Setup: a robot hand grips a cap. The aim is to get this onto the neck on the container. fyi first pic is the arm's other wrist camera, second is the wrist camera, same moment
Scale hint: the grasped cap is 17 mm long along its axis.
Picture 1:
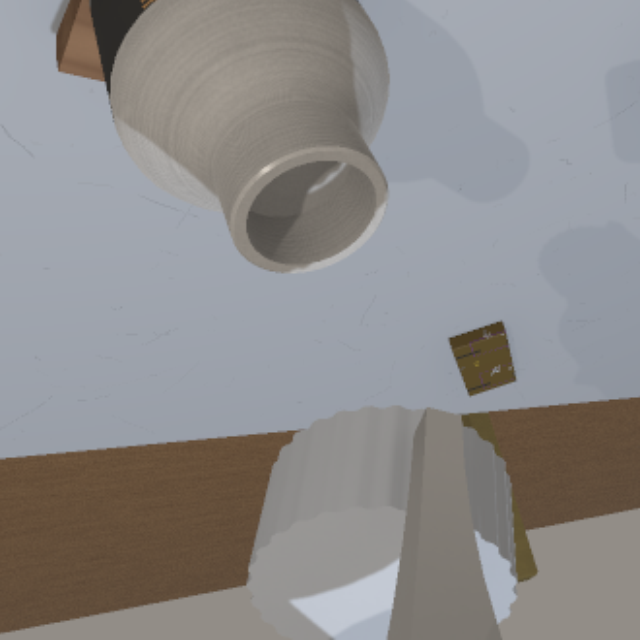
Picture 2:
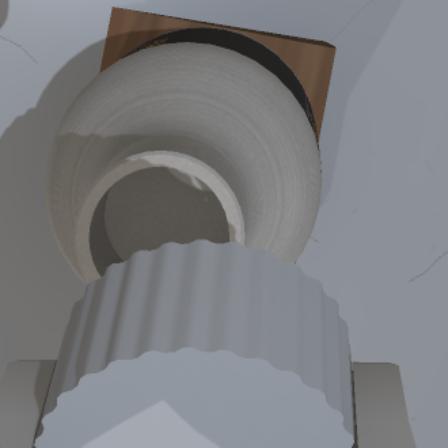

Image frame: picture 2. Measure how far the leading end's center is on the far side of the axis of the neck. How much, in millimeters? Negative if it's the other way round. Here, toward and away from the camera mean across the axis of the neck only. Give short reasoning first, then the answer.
Picture 2: leading end at (208,349), neck at (159,237)
Picture 1: leading end at (391,489), neck at (313,214)
Let g be the gap along the axis, d the offset away from picture 2's camera, and s the offset to the right in picture 2
s ≈ 12.6 mm
In picture 2 it looks 10.4 mm out along the axis: 0.3 g + 0.95 d - 0.1 s = 10.4
In picture 1 it looks 44.5 mm out along the axis: 0.69 g - 0.55 d + 0.47 s = 44.5
Solving: g = 52.5 mm, d = -4.3 mm
Answer: -4.3
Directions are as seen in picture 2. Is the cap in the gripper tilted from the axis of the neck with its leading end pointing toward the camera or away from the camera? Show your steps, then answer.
If it were straight, the cap would be seen about 22° from end-on
It's seen about 48° from end-on
Its rear end leans 48 - 22 = 26° away from the camera, so its leading end points toward the camera
Answer: Toward
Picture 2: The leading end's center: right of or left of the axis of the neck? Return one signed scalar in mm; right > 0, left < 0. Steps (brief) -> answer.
Leading end at (208,349), neck at (159,237)
Gap along the axis ≈ 52.5 mm
Pushed straight on, it lands at (231,235)
Its miss has a component of 68.2 px right
Scale that way ≈ 5.4 px/mm
Offset = 68.2 / 5.4 = 12.6 mm
Answer: +12.6
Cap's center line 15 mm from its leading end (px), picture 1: (383,579)
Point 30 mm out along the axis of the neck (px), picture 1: (364,326)
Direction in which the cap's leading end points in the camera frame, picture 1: [-0.01, -0.52, 0.85]
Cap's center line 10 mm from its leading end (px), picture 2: (201,414)
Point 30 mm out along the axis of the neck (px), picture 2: (133,293)
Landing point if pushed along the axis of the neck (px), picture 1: (299,266)
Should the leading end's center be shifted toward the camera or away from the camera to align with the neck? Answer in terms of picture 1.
Toward
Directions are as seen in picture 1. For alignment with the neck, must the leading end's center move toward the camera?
Yes
